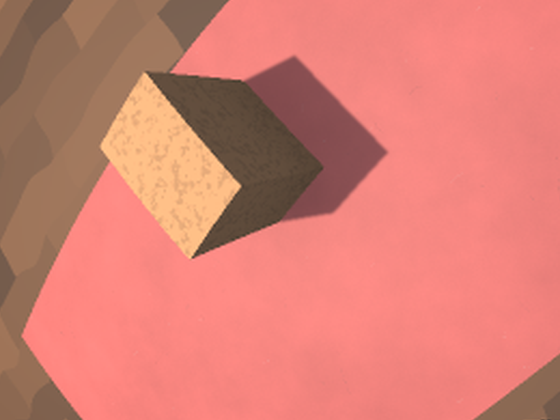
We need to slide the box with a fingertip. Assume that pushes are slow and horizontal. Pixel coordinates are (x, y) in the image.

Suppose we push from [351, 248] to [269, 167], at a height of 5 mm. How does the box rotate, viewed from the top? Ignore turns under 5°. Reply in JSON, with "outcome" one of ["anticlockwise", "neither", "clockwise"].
{"outcome": "neither"}
